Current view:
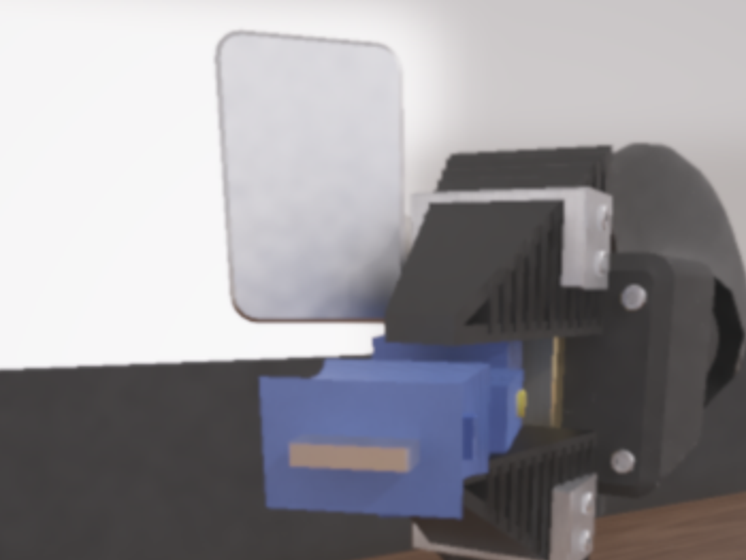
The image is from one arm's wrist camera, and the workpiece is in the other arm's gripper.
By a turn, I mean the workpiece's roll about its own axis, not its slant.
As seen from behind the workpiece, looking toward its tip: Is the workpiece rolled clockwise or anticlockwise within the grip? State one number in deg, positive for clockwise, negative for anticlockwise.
0.0
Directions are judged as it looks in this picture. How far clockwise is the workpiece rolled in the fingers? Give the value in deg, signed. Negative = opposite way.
0.0
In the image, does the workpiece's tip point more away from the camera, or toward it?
toward
